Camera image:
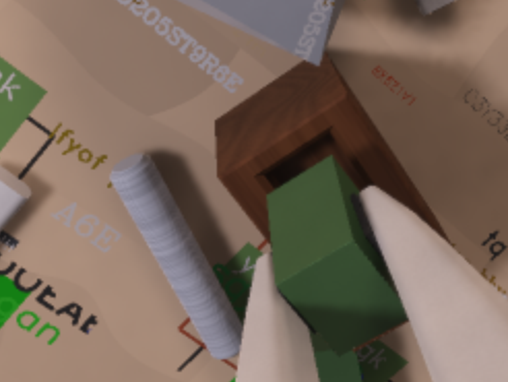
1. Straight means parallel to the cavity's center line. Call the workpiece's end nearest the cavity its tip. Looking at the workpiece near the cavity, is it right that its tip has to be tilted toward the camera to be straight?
No

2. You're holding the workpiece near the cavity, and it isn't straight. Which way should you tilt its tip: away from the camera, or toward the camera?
away

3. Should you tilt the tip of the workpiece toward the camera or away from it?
away

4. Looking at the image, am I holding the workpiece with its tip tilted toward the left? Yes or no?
No

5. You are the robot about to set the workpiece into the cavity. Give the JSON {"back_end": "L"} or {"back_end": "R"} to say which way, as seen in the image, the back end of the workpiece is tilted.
{"back_end": "L"}

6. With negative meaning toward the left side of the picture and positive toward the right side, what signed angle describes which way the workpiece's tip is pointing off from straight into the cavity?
+3°
